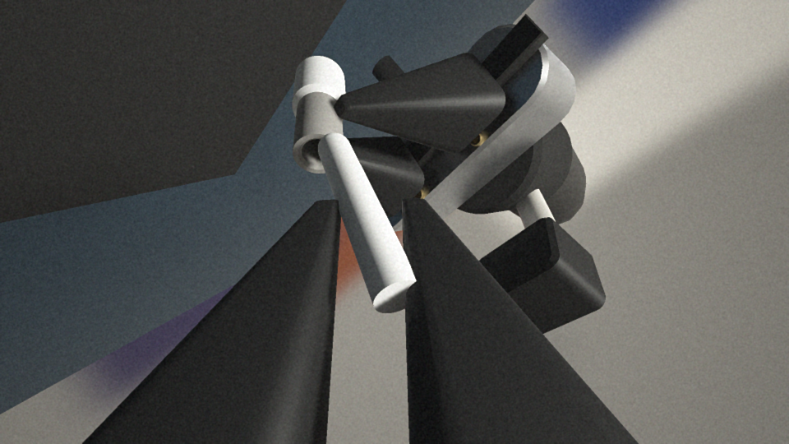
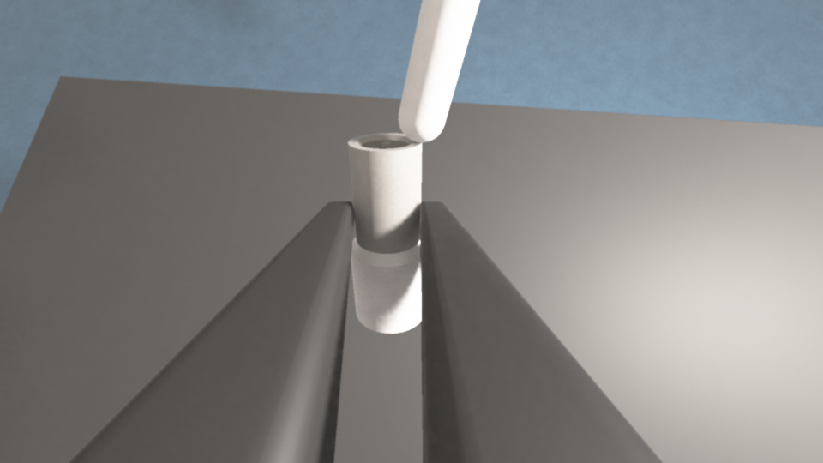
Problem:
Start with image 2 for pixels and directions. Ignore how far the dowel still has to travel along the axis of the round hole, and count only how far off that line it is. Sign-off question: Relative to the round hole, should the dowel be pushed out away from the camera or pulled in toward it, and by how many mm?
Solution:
Out away from the camera, 0.8 mm
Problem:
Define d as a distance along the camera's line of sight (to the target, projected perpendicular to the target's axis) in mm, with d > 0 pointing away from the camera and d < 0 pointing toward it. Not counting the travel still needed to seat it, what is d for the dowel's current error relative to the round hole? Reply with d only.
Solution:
-0.8
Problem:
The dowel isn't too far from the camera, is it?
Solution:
No, it isn't.
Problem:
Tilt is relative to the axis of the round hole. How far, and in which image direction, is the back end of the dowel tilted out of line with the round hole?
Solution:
13° to the right
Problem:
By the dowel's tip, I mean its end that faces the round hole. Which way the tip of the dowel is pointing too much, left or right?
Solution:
It points too much to the left.
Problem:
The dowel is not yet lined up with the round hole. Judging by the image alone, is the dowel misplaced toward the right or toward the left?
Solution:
Toward the right
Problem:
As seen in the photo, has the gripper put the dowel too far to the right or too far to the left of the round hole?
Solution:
It has put it too far to the right.
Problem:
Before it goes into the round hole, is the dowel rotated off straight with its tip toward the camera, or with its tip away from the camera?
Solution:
It's rotated with its tip away from the camera.
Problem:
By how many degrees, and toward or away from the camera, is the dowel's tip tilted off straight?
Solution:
6 degrees, away from the camera.
